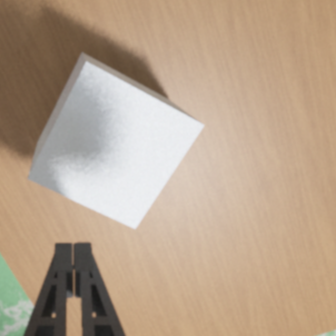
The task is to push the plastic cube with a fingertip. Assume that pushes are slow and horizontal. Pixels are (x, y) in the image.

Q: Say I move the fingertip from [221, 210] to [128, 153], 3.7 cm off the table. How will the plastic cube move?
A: It slides along with almost no turn.

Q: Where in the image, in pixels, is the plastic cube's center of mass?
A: [107, 135]

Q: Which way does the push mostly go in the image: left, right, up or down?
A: left
